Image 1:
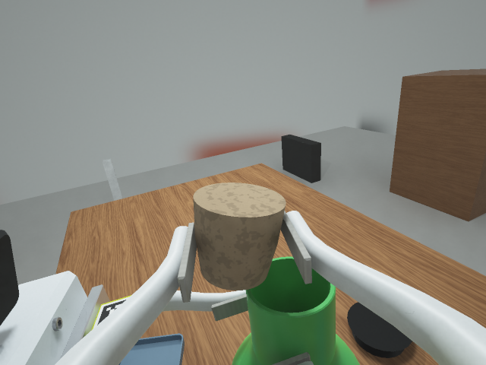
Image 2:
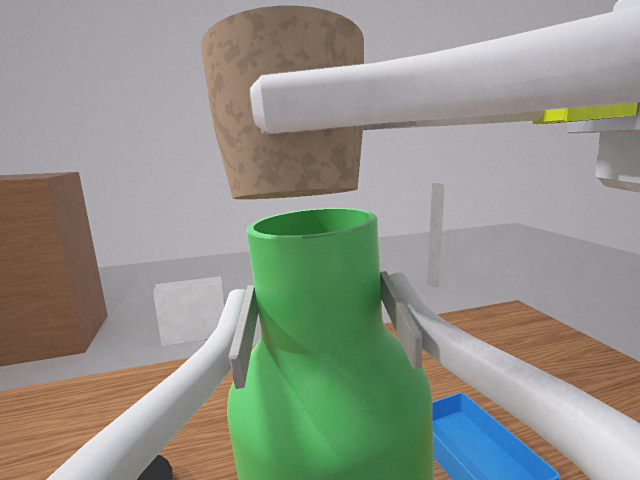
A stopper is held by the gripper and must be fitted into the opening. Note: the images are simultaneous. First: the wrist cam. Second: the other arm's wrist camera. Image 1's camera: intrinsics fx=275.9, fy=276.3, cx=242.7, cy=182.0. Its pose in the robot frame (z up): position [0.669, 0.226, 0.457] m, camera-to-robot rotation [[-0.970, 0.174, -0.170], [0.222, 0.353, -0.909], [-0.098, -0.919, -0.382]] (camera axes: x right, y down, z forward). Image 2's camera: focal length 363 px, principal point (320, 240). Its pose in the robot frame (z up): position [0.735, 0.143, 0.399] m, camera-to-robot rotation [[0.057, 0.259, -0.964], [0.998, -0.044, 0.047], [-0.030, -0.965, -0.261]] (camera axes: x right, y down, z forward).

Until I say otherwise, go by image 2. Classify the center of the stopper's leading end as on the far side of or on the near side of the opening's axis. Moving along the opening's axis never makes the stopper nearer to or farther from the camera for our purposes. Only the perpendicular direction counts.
near side

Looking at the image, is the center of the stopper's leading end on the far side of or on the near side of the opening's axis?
near side

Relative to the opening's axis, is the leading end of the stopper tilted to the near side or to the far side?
near side

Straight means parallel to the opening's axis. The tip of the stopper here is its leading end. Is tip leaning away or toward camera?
toward

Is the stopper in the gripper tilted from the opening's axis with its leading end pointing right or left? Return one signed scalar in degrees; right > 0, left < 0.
-1
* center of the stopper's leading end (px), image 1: (234, 267)
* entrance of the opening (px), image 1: (289, 282)
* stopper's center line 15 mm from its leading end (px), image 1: (237, 232)
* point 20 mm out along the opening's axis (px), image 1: (286, 237)
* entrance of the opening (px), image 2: (311, 220)
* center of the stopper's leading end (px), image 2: (295, 194)
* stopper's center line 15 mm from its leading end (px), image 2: (289, 119)
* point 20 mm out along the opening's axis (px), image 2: (304, 142)
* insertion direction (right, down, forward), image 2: [0.09, 0.96, 0.26]
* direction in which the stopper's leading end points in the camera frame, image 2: [0.08, 0.99, 0.08]
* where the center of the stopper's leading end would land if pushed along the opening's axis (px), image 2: (300, 241)
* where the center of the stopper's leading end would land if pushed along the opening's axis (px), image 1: (237, 289)
